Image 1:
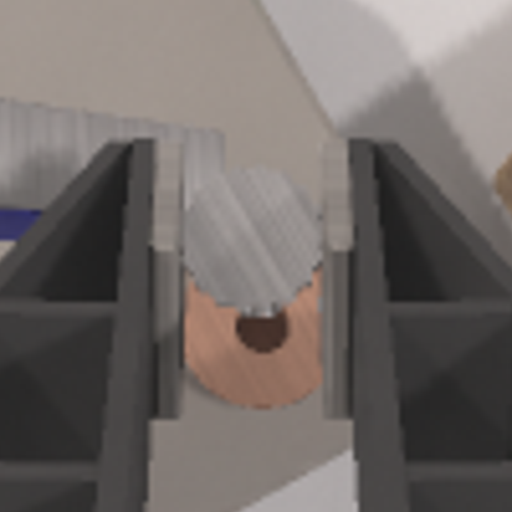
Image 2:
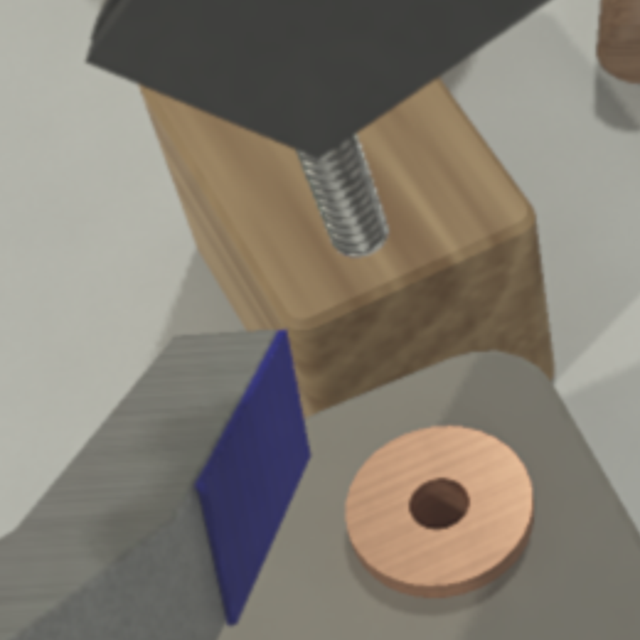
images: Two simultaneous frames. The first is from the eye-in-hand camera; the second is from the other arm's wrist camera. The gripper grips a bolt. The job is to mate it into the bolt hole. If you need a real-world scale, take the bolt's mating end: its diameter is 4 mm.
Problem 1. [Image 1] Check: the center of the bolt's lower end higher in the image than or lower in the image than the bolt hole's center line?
Higher

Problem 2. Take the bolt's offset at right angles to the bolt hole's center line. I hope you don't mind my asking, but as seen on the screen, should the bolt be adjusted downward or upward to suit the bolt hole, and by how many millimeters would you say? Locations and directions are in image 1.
Downward, 1 mm

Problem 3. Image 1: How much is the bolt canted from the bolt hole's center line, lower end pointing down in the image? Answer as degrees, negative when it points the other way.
4

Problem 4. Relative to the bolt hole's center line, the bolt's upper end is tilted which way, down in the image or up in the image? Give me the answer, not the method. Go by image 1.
Up

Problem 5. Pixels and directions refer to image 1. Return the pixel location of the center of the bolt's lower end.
(261, 293)

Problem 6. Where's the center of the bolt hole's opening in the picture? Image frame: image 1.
(262, 325)

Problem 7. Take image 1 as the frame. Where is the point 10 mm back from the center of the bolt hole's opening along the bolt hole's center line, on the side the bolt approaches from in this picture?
(263, 321)

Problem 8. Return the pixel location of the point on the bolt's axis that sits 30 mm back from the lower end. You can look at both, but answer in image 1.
(252, 239)

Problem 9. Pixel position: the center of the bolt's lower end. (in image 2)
(360, 235)

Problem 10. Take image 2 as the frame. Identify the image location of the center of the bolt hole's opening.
(439, 503)

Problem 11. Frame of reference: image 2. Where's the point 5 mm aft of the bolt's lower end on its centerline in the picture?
(343, 188)

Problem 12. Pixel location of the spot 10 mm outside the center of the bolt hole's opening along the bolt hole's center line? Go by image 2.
(423, 438)

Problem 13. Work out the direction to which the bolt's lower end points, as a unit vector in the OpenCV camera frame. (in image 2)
[0.01, 0.55, 0.84]

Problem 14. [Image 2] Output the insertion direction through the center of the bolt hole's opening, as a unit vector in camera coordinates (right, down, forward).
[-0.05, 0.57, 0.82]

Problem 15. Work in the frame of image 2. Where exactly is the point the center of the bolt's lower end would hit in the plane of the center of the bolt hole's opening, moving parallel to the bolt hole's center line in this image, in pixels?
(427, 505)

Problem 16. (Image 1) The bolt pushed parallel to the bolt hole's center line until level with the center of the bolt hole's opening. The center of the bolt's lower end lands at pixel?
(260, 315)

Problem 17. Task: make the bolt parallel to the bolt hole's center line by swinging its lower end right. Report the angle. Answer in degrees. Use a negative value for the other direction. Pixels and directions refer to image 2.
-4

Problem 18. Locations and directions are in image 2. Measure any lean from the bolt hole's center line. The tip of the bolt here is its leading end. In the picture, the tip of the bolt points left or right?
right
